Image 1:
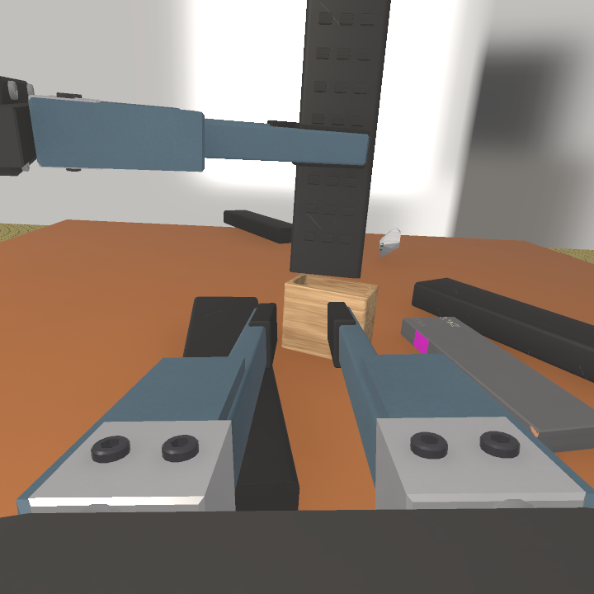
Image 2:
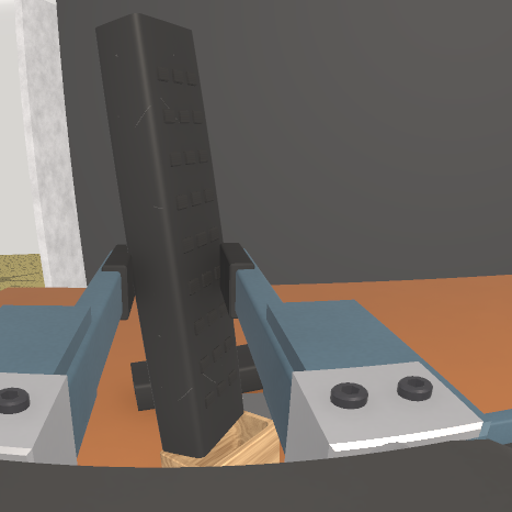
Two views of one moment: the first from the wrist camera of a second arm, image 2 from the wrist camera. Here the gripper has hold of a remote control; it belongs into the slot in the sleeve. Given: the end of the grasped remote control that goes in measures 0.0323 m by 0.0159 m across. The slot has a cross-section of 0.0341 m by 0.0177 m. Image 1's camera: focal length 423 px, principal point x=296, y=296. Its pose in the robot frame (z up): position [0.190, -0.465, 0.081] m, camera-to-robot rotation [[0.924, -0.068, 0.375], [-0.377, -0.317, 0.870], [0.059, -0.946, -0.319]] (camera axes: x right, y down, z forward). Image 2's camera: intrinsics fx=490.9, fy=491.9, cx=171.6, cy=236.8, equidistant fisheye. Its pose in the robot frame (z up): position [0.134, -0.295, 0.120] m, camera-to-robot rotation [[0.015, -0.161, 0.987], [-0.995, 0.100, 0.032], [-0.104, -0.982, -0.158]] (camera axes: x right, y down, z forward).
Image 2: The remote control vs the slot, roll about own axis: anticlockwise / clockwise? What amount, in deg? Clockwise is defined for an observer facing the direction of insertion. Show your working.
Across its lower end, its midline runs from x=185, y=426 to x=226, y=433
Matched to the slot, that would run from x=188, y=424 to x=222, y=436
So it's rolled about 15° anticlockwise
=> Anticlockwise, 15°
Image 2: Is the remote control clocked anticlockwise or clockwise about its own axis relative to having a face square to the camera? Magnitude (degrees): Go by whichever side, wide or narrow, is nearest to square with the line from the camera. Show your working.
Across its lower end, its midline runs from x=185, y=426 to x=226, y=433
Square to the camera, that would run from x=181, y=433 to x=228, y=426
So it's rolled about 32° clockwise
=> Clockwise, 32°
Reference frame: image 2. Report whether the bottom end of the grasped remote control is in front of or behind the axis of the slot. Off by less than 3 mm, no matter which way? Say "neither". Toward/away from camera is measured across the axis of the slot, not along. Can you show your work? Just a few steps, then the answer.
Image 2: lower end at x=205, y=430, slot at x=221, y=437
Image 1: lower end at x=325, y=271, slot at x=332, y=284
Let g be the gap along the axis, d the offset away from image 2's camera, and s the offset to the right in image 2
s ≈ -5.3 mm
In image 2 it looks 3.0 mm out along the axis: 0.84 g + 0.54 d + 0.01 s = 3.0
In image 1 it looks -3.5 mm across the axis (right is positive): 0.89 d + 0.46 s = -3.5
Solving: g = 4.4 mm, d = -1.2 mm
=> neither
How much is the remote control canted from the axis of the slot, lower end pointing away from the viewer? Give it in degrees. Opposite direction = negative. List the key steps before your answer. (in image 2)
Lower end at x=205, y=430
50 mm back along its center line: x=184, y=288
If it were straight, that would be at x=191, y=288
The difference has a component of 1.1 px away from the viewer
At about 0.87 px/mm, that's 1.1 / 0.87 = 1.3 mm
Its tail end leans asin(1.3 / 50) = 1° that way, so its lower end points toward the viewer
=> -1
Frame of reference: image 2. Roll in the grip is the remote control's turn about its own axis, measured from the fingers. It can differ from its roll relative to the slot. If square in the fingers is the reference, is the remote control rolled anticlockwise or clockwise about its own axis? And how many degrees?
Clockwise, 31°
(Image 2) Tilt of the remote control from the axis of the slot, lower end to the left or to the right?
Right
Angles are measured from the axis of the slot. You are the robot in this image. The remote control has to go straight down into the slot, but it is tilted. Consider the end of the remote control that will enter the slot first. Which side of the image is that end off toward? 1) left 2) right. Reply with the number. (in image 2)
2
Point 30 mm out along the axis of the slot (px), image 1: x=338, y=218
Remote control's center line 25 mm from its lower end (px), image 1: x=330, y=217
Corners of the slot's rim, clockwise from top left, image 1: x=290, y=282, x=305, y=274, x=373, y=285, x=363, y=296
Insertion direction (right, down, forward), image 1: [-0.06, 0.95, 0.32]
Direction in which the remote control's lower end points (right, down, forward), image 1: [-0.07, 0.96, 0.27]
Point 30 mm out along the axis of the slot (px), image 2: x=215, y=359
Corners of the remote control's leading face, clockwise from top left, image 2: x=159, y=450, x=207, y=405, x=246, y=410, x=202, y=459
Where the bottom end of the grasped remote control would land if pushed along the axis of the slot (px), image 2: x=206, y=440
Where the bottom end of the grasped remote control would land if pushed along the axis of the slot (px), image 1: x=324, y=281
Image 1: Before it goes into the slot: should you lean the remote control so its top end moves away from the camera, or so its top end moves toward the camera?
toward
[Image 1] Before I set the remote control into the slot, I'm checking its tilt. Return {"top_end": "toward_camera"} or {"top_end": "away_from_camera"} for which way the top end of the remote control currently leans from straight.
{"top_end": "away_from_camera"}
